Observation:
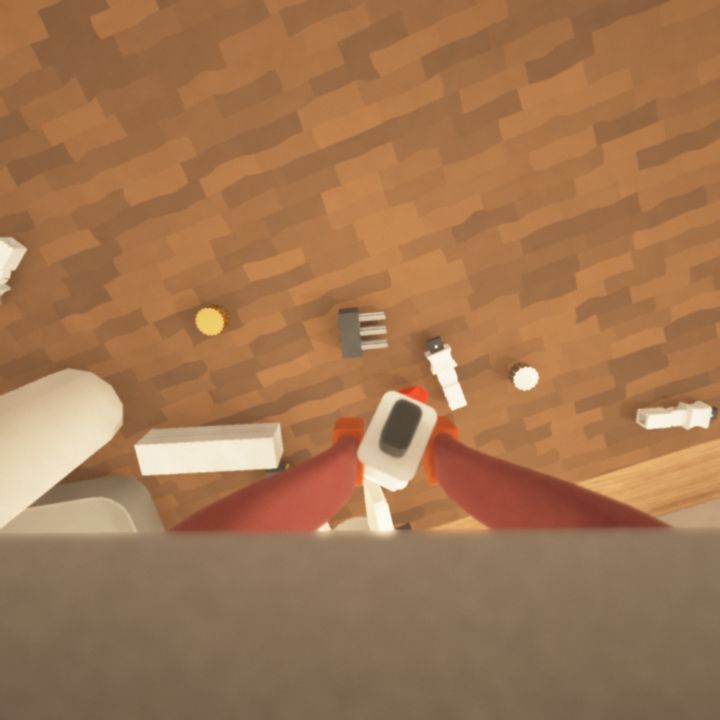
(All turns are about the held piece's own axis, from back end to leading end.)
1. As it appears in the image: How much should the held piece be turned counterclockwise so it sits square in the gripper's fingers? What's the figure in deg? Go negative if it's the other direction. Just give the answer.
26

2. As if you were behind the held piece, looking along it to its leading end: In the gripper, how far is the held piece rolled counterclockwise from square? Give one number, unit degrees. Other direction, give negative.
-26

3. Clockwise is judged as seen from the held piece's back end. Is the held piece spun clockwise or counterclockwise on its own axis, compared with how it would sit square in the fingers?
clockwise
